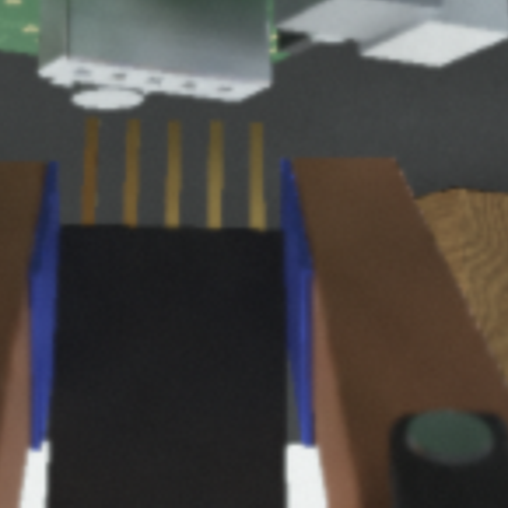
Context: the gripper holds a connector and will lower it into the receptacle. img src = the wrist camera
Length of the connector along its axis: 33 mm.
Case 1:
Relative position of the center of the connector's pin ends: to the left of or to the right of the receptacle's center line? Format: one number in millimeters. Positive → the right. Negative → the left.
1.6

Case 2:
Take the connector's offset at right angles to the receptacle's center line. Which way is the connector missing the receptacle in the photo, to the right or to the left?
It's missing it to the right.

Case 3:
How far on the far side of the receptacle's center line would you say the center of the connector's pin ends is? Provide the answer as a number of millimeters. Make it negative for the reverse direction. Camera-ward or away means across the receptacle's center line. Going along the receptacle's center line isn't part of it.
-3.4

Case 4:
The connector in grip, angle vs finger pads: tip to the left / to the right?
right

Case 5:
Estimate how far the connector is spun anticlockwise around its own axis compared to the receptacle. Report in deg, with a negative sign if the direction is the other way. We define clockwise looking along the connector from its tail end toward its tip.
28

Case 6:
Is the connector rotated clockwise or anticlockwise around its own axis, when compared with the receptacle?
anticlockwise

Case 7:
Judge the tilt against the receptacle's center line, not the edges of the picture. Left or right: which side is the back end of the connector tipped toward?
Left

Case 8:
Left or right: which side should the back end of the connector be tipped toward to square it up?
Right

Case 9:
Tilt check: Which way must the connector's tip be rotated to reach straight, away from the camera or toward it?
The tip must be rotated 3° away from the camera.

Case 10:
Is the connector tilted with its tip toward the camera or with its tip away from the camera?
It's tilted 3° with its tip toward the camera.
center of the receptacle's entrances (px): (156, 81)
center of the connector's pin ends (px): (174, 121)
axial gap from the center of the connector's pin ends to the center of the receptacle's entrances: 4.2 mm
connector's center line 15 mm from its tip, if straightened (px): (177, 312)
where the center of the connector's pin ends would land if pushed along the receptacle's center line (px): (174, 71)
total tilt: 3°
